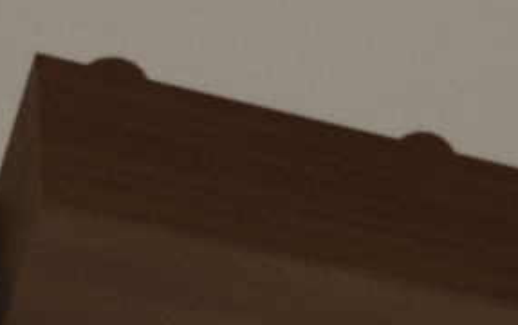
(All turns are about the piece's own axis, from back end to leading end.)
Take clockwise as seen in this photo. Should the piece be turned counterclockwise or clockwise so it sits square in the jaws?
counterclockwise
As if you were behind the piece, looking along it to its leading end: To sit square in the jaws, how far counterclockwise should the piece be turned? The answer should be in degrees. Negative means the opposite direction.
18
